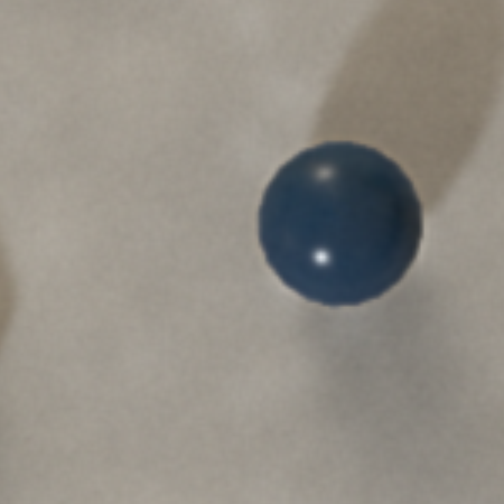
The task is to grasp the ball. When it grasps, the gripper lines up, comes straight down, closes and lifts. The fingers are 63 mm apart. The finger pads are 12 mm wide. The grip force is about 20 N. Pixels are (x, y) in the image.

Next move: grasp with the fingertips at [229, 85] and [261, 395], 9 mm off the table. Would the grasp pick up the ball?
No
